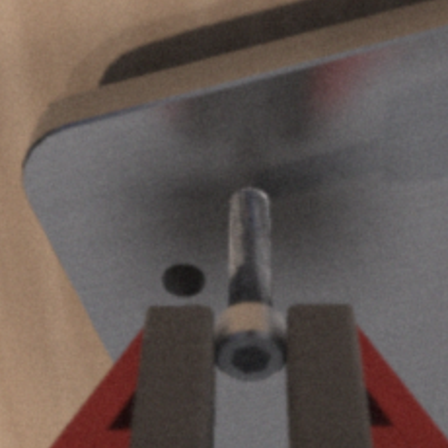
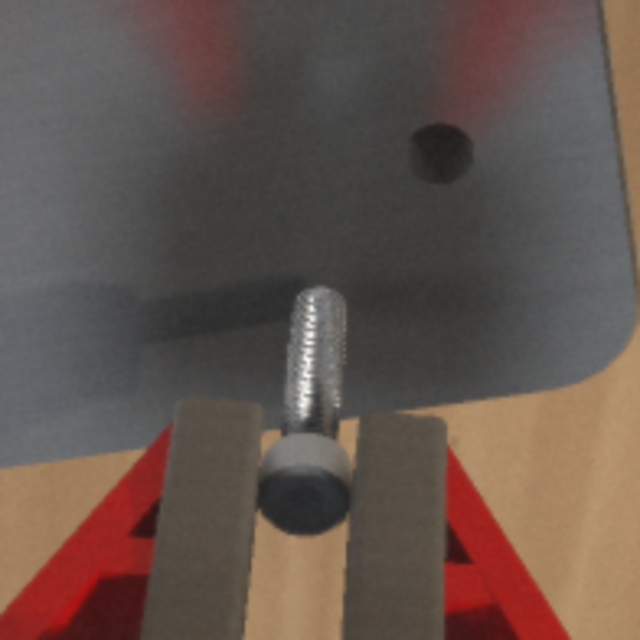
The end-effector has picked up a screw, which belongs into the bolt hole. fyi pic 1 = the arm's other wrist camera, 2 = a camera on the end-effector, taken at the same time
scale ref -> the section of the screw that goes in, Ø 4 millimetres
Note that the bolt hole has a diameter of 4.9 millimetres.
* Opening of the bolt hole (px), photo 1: [183, 280]
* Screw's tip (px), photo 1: [249, 203]
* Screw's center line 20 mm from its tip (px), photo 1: [250, 343]
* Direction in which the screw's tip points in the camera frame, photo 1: [-0.03, -0.60, 0.80]
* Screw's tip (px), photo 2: [320, 309]
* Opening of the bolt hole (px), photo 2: [439, 154]
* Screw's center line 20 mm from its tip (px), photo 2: [305, 486]
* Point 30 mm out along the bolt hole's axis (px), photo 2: [432, 435]
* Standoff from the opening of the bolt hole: 2.3 mm
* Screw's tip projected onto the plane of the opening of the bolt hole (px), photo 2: [321, 290]
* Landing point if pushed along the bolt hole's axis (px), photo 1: [249, 190]
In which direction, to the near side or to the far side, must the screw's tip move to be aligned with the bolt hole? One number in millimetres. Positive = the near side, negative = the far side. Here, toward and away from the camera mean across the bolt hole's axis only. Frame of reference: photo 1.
-12.5
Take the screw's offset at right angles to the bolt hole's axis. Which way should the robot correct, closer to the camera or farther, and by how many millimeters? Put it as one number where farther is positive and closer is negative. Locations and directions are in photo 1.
+12.5 mm
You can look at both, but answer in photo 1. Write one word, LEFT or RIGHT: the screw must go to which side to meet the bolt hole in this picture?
LEFT
